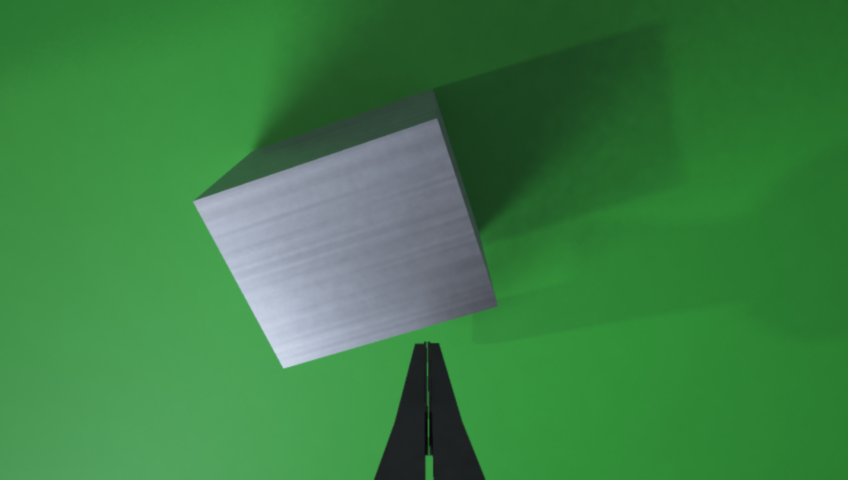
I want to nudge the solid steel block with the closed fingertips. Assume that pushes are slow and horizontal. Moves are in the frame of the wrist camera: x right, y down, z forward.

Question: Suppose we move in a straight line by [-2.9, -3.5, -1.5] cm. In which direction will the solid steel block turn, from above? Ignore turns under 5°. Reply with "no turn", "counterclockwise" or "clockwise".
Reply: clockwise

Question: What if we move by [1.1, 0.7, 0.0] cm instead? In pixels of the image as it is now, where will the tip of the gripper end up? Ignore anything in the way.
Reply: [465, 385]
